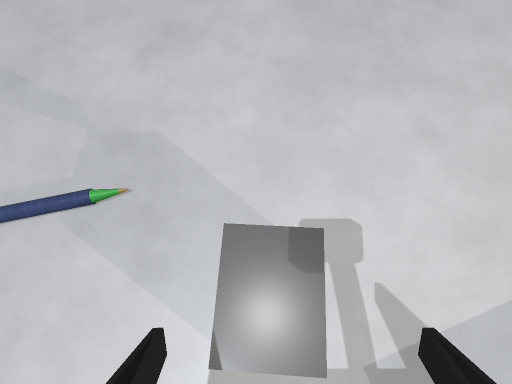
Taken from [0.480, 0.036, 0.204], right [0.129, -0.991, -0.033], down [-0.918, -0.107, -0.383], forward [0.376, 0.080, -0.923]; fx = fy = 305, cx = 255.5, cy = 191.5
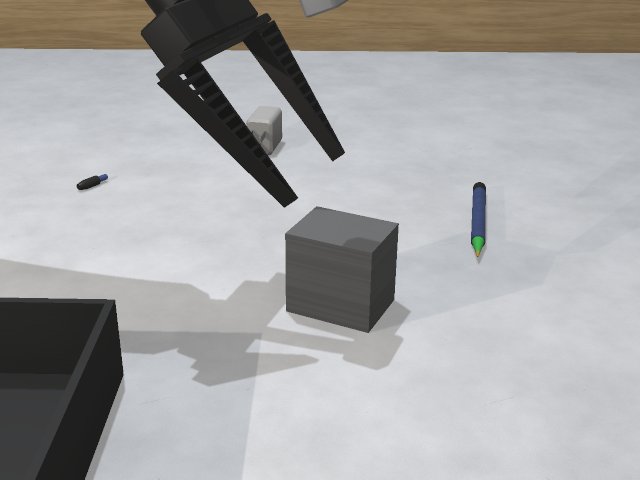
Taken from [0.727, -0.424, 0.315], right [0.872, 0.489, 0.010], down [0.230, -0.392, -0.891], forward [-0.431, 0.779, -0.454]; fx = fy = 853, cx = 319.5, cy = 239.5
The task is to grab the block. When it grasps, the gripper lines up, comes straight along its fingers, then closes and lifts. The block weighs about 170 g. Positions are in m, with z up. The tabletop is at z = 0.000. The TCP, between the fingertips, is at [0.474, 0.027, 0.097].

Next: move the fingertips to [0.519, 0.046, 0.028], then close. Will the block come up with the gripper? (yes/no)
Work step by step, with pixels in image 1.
Open fingertips: [189, 244] and [326, 243]
Their height above the table: 0.028 m
Way in: clear.
The fingers overlap it by 0.048 m from their tips.
Width at the pads: 0.048 m
Once gripped, the pads press on it head-on.
Weight: about 170 g
Center of mass: [269, 297]
The pads can hold that.
Answer: yes
